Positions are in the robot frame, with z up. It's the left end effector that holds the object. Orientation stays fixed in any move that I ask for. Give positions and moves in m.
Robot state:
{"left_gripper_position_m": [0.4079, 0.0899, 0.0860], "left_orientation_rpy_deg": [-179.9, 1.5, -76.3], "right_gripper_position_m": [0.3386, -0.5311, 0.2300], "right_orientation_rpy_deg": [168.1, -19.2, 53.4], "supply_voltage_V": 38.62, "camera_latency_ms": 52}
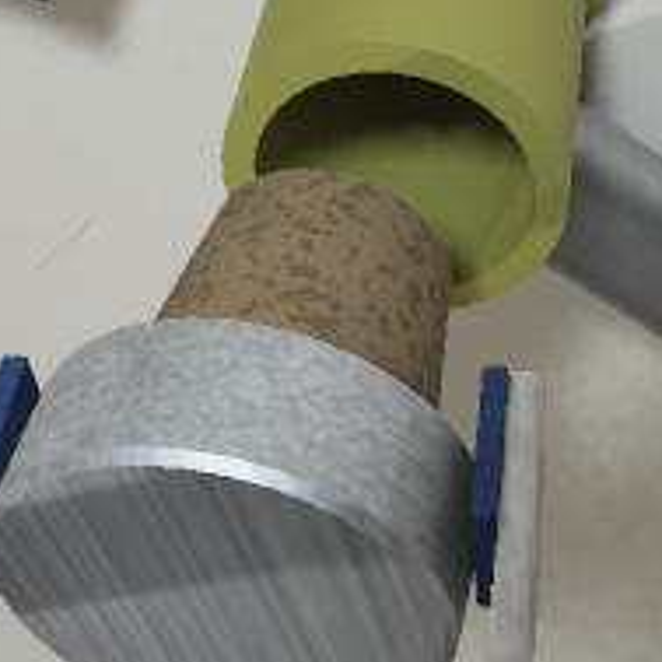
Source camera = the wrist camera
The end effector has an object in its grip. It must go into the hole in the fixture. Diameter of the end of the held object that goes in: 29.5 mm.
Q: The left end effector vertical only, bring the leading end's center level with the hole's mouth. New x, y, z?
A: [0.4079, 0.0899, 0.0743]
